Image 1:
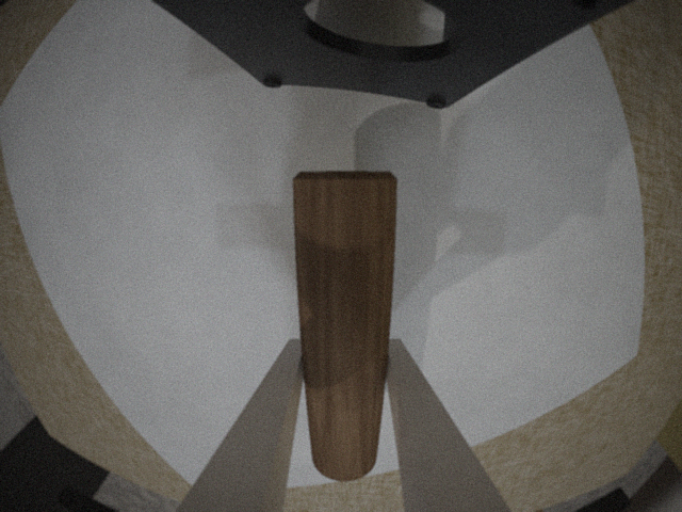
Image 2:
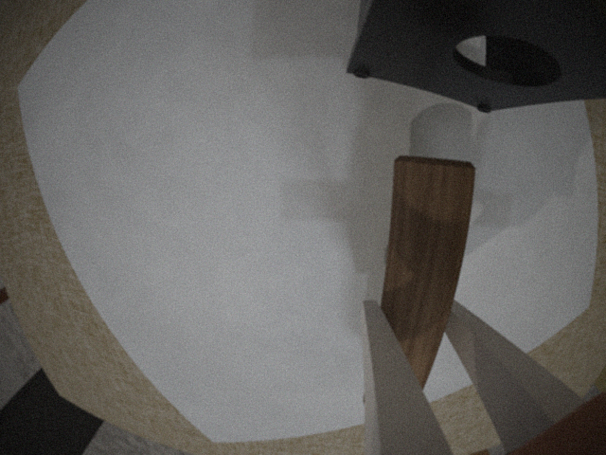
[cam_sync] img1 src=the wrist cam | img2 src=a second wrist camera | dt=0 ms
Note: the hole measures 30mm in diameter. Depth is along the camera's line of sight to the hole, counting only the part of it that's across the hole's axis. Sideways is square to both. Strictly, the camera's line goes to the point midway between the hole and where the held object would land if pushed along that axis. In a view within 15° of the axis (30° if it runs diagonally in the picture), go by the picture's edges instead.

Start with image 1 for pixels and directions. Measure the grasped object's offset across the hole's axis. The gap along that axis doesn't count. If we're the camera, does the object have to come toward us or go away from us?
toward us

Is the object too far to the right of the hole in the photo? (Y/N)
N

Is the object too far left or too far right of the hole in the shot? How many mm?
Left, 3.4 mm

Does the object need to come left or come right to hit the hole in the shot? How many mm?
Right, 3.4 mm

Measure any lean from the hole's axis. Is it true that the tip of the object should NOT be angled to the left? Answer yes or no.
yes
